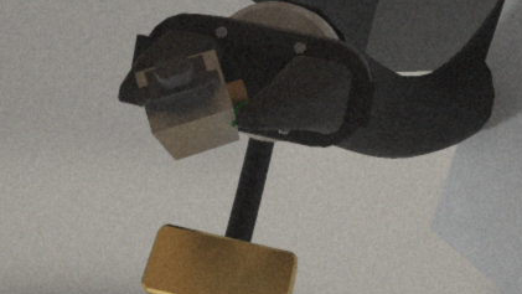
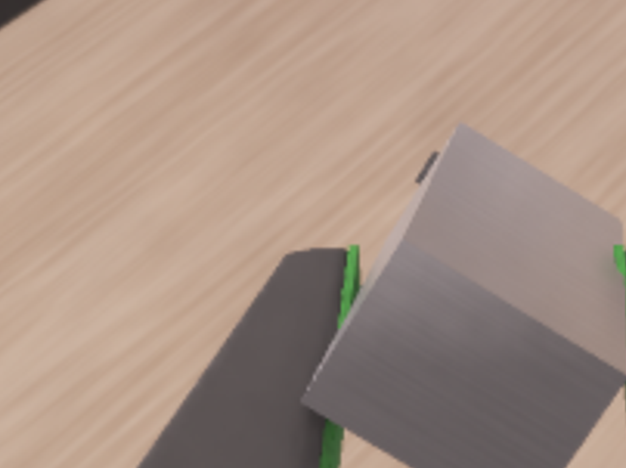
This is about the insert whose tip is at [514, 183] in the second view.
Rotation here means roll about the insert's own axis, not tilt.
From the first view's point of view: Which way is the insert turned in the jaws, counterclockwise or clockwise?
Counterclockwise
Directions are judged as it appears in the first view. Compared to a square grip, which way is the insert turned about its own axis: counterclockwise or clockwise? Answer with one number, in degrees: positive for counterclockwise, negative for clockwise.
31.3
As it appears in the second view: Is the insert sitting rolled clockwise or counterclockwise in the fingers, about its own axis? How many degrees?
Clockwise, 31.3 degrees
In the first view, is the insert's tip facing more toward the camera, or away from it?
Toward
